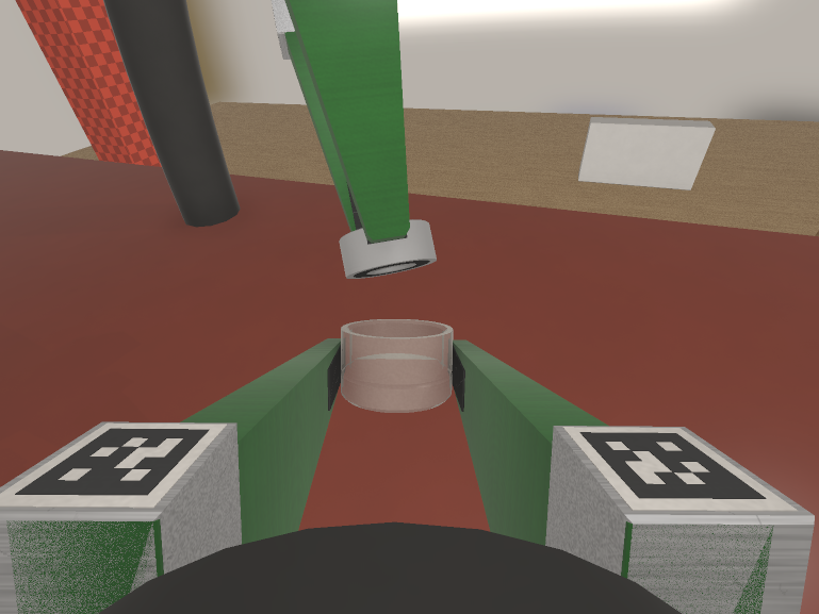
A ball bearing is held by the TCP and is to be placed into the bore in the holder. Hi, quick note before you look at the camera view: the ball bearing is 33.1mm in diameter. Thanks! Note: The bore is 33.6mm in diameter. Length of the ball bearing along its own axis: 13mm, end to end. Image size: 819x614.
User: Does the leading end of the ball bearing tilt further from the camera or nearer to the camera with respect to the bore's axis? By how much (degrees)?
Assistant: nearer, 8 deg
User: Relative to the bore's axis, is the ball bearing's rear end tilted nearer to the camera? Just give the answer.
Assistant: no
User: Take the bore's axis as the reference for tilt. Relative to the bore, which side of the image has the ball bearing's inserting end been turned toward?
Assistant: Right
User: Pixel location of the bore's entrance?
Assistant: [397, 327]
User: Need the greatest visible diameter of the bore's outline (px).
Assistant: 94 px
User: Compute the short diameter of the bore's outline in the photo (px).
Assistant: 17 px
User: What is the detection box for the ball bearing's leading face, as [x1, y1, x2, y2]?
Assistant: [346, 258, 436, 278]
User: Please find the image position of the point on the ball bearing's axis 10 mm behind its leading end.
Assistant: [386, 242]
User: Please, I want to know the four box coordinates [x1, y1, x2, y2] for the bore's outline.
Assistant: [350, 320, 444, 336]
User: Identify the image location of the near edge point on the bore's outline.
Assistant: [397, 336]
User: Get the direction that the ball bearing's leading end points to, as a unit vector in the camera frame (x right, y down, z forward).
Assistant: [0.20, 0.98, -0.07]
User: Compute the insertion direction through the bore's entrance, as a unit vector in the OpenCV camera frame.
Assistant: [-0.01, 1.00, 0.06]
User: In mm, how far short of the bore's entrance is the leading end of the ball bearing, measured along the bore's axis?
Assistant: 21 mm
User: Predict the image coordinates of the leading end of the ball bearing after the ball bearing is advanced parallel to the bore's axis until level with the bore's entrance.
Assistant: [391, 326]
